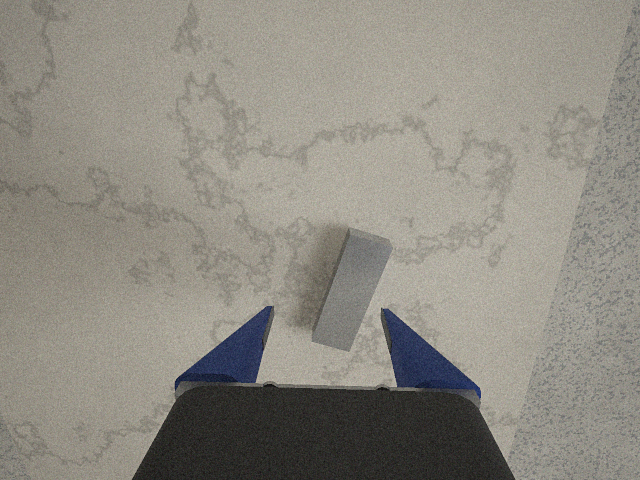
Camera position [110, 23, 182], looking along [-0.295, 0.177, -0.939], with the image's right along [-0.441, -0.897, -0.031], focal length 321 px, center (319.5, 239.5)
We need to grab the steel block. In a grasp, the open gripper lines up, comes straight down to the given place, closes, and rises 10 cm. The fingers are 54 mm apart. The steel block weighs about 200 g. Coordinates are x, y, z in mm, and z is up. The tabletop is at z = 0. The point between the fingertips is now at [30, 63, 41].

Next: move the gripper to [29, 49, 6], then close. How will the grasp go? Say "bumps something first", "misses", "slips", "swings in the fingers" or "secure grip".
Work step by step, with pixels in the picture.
Open fingertips: [304, 271] and [394, 273]
Their height above the table: 6 mm
Way in: clear.
The fingers overlap it by 7 mm from their tips.
Width at the pads: 26 mm
Once gripped, the pads press on it about 15° from head-on.
Weight: about 200 g
Center of mass: [349, 291], 13 mm horizontally from the middle of where it's gripped
The pads can hold that.
Answer: secure grip

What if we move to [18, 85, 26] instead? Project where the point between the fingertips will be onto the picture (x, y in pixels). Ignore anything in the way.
[302, 327]

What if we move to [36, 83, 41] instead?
[286, 316]
